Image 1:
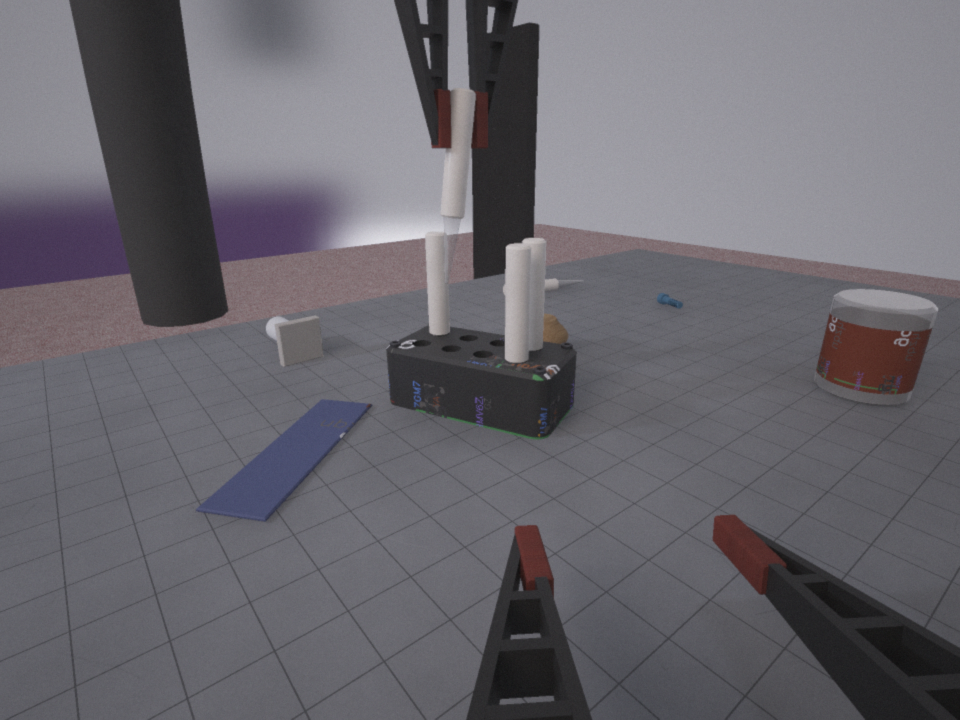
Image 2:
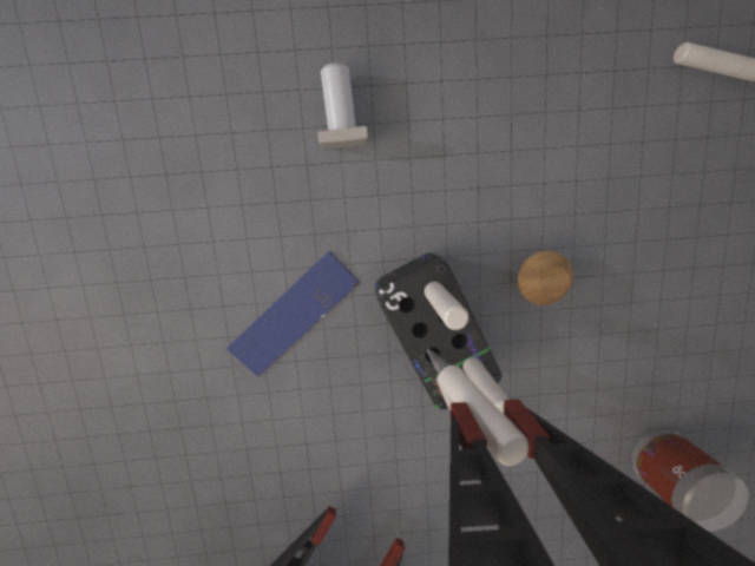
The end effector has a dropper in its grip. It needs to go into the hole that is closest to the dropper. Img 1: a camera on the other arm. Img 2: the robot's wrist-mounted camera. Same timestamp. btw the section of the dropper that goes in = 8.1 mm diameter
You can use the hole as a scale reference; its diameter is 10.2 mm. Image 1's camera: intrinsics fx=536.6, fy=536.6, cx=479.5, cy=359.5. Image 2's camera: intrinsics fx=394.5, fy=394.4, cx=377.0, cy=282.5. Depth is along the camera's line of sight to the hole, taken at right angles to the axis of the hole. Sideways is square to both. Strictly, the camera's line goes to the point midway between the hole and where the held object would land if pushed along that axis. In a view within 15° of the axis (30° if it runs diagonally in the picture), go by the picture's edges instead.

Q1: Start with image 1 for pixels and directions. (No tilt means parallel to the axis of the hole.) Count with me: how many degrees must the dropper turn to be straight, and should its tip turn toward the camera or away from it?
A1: 4 degrees, away from the camera.
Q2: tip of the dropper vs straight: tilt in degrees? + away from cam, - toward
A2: -4°
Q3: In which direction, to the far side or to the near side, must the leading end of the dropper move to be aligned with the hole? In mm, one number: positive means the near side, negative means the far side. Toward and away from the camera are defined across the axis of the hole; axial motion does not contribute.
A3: 0
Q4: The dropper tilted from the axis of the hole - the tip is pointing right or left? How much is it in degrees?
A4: Left, 7 degrees
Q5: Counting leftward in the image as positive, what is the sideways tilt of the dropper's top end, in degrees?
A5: -7°
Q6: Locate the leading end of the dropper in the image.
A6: (446, 283)
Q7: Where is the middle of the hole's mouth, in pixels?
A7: (451, 348)
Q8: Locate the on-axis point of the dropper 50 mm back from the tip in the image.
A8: (456, 174)
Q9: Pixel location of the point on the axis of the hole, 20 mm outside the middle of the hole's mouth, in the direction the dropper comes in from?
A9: (450, 310)
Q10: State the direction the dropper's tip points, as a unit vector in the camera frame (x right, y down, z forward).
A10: [-0.10, 0.95, 0.29]
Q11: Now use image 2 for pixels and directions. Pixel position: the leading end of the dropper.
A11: (428, 350)
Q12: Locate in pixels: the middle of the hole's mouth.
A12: (420, 330)
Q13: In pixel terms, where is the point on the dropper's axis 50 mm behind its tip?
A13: (468, 397)
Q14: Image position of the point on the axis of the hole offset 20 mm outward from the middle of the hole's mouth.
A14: (425, 342)
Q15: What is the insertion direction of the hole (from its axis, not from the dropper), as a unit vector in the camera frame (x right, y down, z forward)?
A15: [-0.06, -0.22, 0.97]
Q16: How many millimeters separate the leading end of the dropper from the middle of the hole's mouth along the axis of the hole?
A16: 34 mm
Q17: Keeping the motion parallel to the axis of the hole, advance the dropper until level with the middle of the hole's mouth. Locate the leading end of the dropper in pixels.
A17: (418, 329)
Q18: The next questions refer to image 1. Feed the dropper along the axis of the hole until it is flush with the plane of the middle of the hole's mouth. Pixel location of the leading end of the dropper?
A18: (448, 348)
